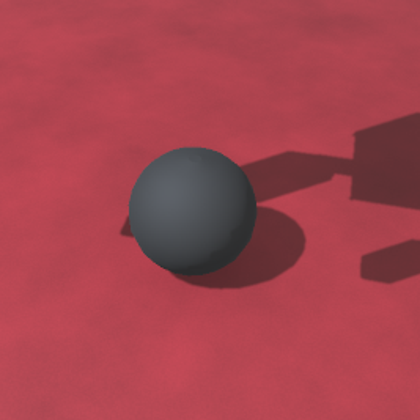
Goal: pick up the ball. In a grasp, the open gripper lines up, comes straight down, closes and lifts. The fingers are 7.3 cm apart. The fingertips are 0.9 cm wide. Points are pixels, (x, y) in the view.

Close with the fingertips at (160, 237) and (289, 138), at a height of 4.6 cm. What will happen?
The fingers miss it, and close on air.
